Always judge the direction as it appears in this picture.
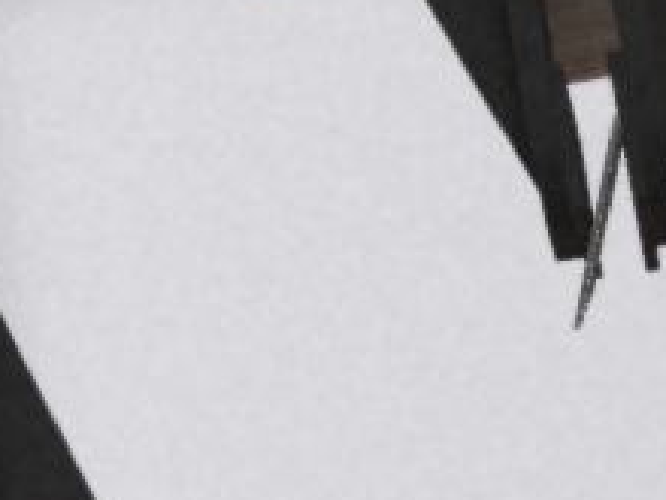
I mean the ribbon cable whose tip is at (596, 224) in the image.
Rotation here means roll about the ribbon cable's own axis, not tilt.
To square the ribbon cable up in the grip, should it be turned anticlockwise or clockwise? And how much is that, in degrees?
Anticlockwise, 19°
